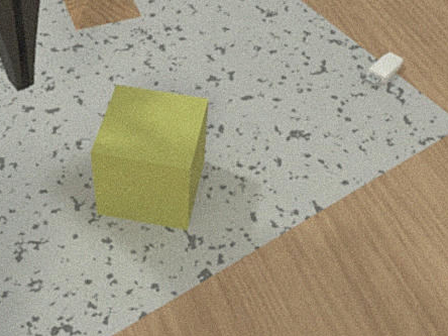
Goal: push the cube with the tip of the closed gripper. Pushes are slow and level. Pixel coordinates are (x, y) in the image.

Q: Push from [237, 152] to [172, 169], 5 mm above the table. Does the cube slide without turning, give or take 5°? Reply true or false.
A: false
